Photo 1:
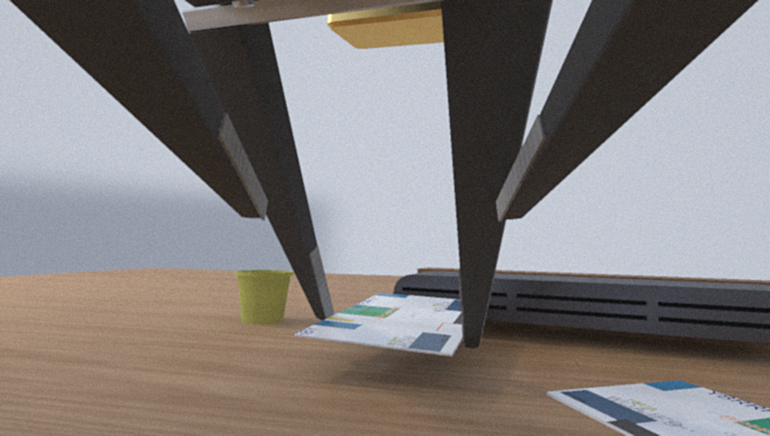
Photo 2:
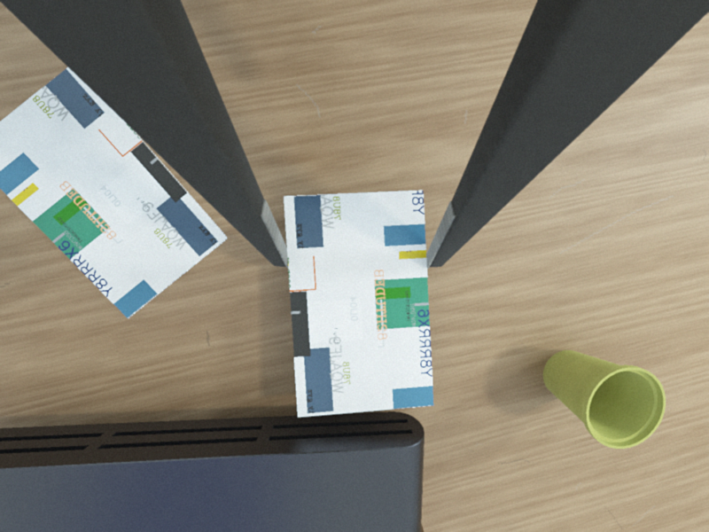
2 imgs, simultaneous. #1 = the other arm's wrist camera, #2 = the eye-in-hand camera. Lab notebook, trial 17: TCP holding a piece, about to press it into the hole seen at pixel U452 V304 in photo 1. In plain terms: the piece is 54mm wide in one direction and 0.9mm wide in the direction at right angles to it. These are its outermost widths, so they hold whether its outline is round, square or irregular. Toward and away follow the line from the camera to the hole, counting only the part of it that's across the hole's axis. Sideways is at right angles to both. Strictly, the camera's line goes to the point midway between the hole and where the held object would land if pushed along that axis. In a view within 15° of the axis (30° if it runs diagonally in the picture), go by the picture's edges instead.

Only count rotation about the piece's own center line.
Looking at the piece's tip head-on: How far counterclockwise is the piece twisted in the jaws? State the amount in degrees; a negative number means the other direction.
-2.7
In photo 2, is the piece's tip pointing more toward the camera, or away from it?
away
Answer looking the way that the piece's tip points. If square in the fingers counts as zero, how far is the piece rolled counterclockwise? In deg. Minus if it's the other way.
+2.7
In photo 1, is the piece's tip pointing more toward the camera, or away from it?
away
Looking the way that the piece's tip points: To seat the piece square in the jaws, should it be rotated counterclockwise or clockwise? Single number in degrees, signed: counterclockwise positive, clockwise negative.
-2.7
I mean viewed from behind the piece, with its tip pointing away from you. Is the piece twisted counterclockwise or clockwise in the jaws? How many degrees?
counterclockwise, 2.7 degrees
